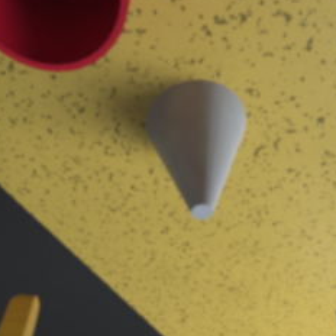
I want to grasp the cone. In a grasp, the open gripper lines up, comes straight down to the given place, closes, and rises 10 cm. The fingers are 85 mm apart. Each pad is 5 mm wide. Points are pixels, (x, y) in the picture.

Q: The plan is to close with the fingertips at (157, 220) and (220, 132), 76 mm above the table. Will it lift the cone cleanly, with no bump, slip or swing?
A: No.
